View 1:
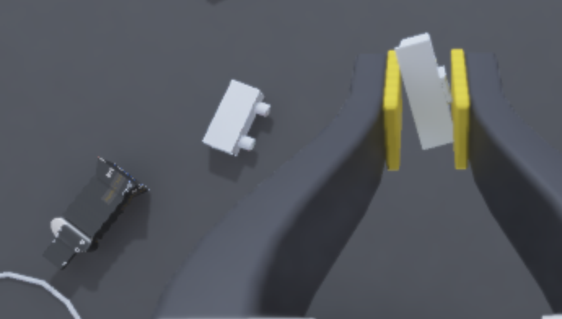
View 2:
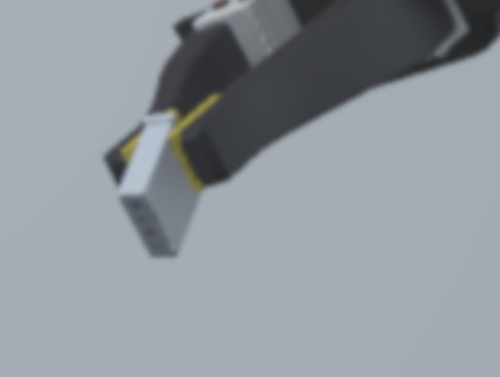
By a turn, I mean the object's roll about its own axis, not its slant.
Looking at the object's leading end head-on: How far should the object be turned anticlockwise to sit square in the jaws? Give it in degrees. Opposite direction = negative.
15
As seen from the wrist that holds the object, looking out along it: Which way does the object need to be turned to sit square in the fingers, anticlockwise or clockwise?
Clockwise
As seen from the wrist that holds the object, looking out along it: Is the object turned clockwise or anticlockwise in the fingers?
Anticlockwise
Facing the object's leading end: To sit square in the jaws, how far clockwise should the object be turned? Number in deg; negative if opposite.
-15
